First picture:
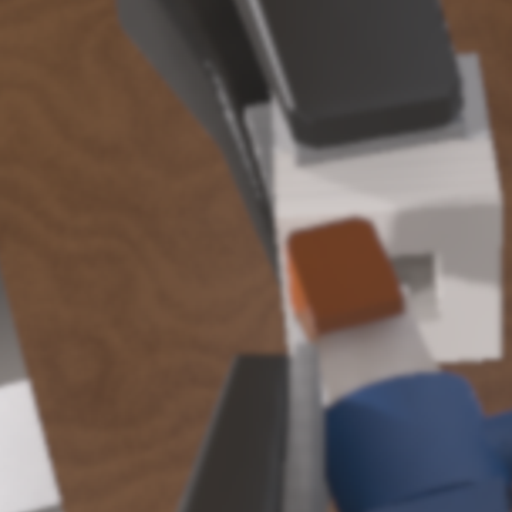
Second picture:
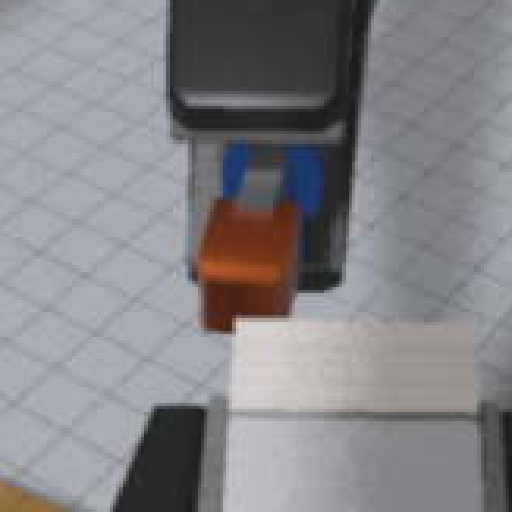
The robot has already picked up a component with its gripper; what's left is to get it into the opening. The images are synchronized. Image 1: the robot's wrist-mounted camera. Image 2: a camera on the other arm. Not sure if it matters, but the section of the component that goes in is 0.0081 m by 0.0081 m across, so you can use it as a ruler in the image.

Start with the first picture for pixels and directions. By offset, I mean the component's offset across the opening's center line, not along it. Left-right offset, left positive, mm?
5.9 mm
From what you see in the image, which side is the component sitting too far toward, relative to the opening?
The left
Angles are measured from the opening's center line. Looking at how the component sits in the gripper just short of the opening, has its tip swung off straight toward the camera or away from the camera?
Its tip has swung 6° toward the camera.
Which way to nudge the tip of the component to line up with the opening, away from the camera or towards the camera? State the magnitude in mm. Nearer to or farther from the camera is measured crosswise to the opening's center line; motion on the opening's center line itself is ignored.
Away, 10.6 mm
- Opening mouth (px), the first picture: (392, 290)
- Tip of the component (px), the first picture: (324, 245)
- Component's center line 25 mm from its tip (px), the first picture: (410, 461)
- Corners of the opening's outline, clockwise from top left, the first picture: (341, 259), (440, 252), (441, 321), (346, 328)
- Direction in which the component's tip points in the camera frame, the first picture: [-0.34, -0.69, 0.64]
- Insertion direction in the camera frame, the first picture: [-0.11, -0.65, 0.75]
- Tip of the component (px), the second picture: (239, 309)
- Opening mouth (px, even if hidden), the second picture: (355, 389)
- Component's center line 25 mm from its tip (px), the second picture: (278, 155)
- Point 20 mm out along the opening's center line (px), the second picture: (358, 222)
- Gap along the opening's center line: 4.3 mm
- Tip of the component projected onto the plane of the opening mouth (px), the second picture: (236, 348)
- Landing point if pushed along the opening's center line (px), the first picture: (322, 213)
